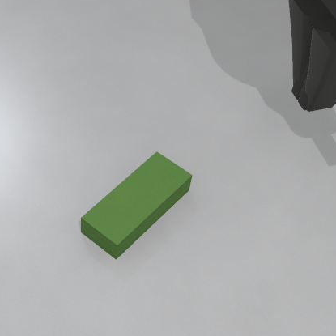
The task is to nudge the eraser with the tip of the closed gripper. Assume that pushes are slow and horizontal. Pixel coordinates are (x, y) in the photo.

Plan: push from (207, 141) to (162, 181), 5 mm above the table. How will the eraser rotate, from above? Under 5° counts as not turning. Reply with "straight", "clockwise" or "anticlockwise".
straight
